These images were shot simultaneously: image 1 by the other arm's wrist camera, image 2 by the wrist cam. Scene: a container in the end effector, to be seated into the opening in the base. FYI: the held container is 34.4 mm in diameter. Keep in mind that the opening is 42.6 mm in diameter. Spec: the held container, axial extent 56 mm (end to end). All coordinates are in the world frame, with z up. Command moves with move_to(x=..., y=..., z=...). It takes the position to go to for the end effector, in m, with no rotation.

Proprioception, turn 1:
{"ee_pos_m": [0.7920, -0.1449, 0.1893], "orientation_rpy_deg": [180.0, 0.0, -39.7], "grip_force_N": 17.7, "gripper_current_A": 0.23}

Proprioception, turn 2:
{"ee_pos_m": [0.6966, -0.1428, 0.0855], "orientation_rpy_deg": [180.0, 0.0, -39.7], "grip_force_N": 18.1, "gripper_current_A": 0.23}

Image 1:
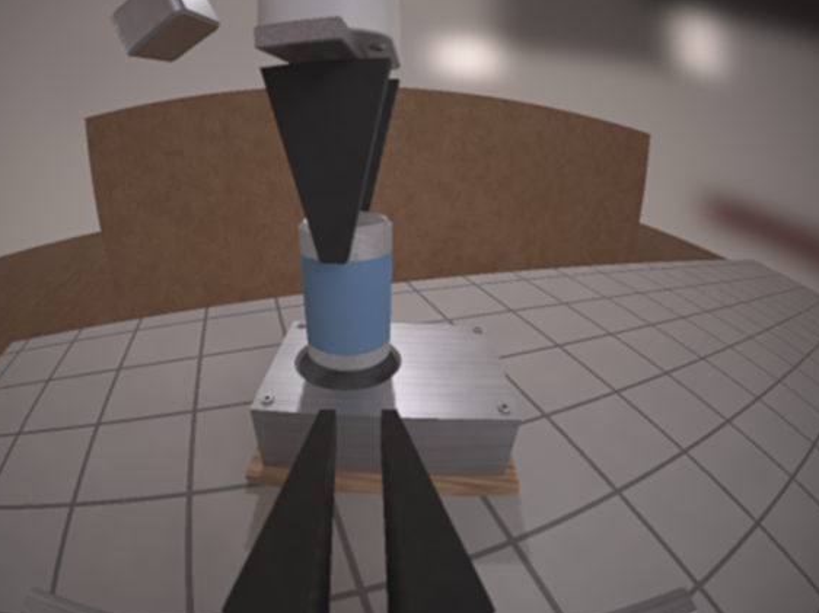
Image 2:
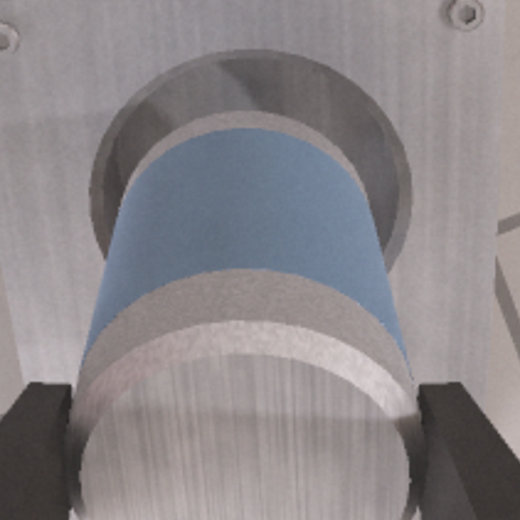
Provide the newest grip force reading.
18.1 N
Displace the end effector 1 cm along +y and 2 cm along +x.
move_to(x=0.7166, y=-0.1328, z=0.0855)
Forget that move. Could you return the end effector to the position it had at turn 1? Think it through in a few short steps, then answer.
Now at [0.6966, -0.1428, 0.0855]
Move by [0.0954, -0.0021, 0.1038]
x: 0.6966 + 0.0954 = 0.7920
y: -0.1428 - 0.0021 = -0.1449
z: 0.0855 + 0.1038 = 0.1893
=> move_to(x=0.7920, y=-0.1449, z=0.1893)
